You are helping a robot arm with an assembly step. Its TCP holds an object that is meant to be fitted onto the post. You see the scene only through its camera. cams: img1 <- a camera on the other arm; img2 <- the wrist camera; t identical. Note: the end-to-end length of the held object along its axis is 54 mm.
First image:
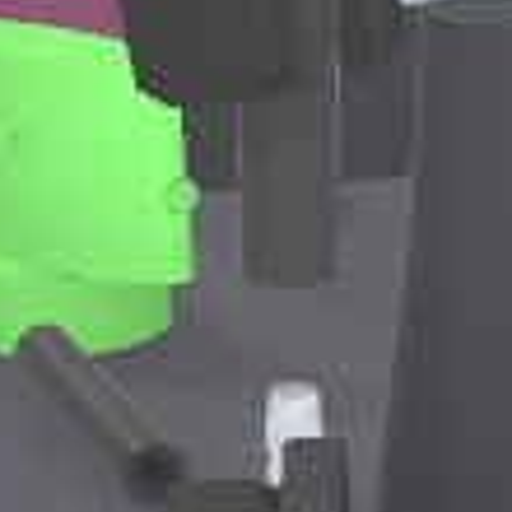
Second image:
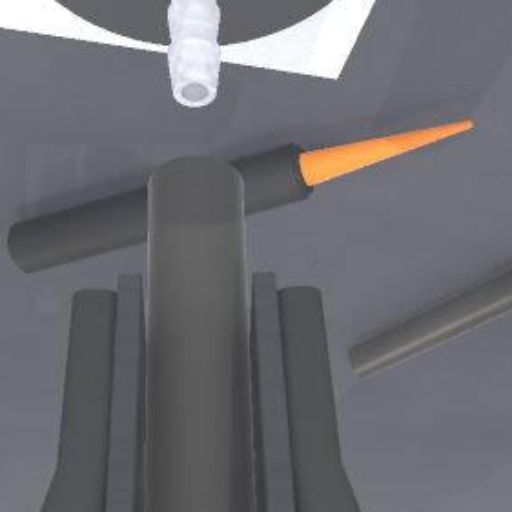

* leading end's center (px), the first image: (291, 273)
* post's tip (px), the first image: (293, 390)
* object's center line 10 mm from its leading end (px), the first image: (289, 162)
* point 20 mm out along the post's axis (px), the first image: (289, 172)
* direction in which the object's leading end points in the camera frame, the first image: [-0.02, 0.92, 0.38]
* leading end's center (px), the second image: (195, 182)
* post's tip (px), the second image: (194, 92)
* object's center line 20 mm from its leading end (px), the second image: (198, 375)
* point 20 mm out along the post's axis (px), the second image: (197, 265)
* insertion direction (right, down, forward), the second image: [-0.03, -0.87, 0.50]
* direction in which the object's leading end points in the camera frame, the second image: [-0.03, -0.87, 0.50]
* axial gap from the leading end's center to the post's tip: 10.8 mm
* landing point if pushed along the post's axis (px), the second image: (194, 92)
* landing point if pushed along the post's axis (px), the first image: (293, 390)
